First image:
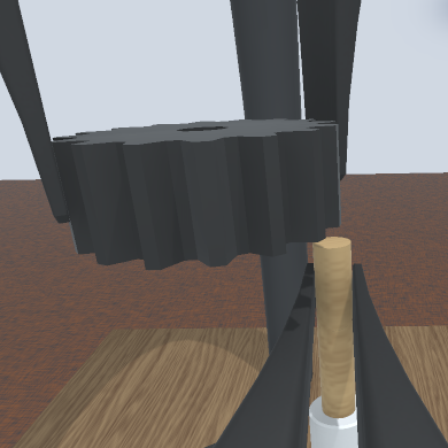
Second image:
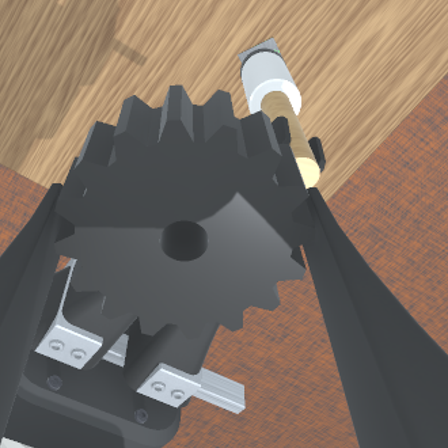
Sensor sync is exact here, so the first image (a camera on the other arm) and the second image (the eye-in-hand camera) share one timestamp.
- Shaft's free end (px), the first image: (331,242)
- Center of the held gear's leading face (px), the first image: (215,225)
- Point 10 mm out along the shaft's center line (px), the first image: (330,203)
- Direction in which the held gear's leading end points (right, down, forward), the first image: [0.04, 0.93, 0.35]
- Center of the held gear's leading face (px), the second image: (185,194)
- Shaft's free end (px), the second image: (300,174)
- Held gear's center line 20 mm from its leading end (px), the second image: (184,241)
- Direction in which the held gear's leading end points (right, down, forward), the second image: [0.00, -0.48, 0.88]
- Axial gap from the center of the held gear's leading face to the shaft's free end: 10.0 mm
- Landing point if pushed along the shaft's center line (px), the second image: (185,175)
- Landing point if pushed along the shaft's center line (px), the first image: (220,268)

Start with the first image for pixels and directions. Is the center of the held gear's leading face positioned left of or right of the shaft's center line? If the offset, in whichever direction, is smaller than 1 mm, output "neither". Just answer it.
Left

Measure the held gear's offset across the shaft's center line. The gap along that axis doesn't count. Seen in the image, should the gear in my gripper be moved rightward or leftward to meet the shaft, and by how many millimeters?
Rightward, 26.7 mm
